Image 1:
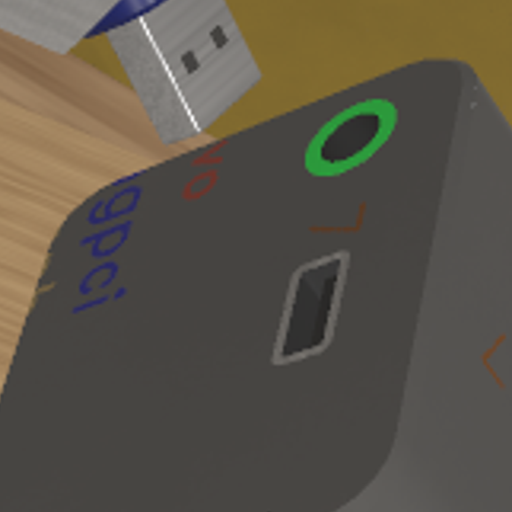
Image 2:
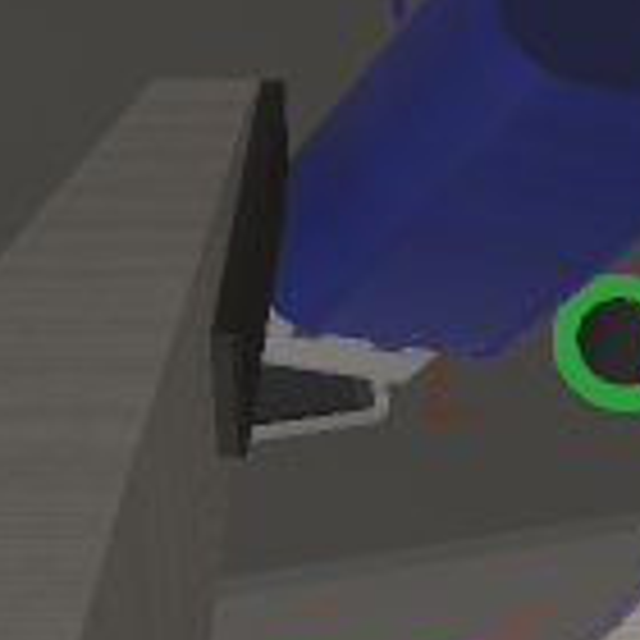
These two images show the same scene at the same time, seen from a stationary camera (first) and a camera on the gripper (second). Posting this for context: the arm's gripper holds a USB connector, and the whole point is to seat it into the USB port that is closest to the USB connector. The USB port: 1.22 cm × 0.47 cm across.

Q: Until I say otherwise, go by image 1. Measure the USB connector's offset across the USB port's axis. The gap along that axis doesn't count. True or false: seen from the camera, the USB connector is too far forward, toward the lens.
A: True

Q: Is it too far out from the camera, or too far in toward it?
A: Too far in toward the camera, 2.2 mm.

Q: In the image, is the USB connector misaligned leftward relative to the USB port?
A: No

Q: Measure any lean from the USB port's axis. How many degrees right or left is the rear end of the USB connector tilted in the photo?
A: 9.5° right.

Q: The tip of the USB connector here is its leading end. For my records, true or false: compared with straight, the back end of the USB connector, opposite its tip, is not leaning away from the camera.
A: False

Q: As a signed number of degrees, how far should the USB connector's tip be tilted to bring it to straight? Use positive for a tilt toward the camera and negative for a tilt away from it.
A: -15.8°

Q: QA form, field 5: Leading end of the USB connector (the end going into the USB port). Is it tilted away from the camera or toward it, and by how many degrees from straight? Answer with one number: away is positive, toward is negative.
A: -15.8°
